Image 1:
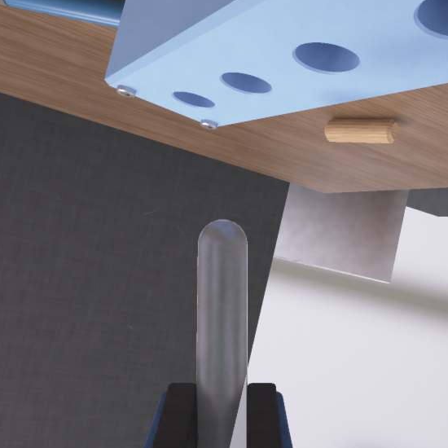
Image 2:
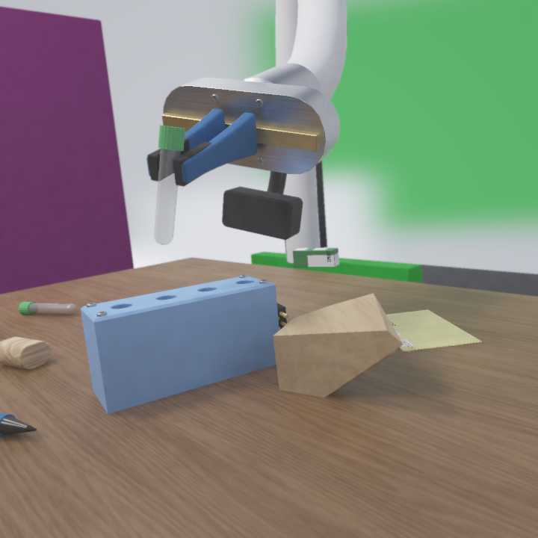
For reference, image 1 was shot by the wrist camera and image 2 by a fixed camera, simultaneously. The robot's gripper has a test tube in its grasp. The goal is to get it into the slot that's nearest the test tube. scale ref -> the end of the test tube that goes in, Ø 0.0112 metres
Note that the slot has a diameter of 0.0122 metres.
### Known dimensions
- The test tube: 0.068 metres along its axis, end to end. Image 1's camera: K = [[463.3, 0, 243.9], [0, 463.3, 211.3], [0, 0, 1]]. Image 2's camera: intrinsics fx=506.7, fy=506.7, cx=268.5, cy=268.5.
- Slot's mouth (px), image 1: (246, 84)
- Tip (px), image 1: (222, 219)
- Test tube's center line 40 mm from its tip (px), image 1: (221, 401)
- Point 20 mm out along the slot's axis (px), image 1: (226, 166)
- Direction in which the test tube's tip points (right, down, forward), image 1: [0.00, -0.99, 0.11]
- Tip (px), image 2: (162, 244)
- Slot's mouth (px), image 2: (166, 297)
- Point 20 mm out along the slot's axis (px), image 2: (162, 264)
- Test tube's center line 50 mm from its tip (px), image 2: (170, 158)
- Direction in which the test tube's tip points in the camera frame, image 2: [-0.13, 0.96, 0.25]
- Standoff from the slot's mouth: 32.3 mm
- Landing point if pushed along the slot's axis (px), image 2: (169, 297)
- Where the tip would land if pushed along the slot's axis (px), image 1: (254, 86)
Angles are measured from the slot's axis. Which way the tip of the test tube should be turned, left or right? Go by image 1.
It should be turned to the right.
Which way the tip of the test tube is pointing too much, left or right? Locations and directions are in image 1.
It points too much to the left.
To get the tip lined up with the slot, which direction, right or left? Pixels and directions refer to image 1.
Left
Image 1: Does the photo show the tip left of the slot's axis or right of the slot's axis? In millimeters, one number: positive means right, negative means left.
2.0
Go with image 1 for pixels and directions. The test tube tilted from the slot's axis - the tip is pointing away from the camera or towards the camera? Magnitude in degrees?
Away, 2°
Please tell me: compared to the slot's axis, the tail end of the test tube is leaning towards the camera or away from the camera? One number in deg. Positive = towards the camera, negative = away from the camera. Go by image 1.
2
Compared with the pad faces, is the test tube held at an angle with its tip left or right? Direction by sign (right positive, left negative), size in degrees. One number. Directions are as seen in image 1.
0
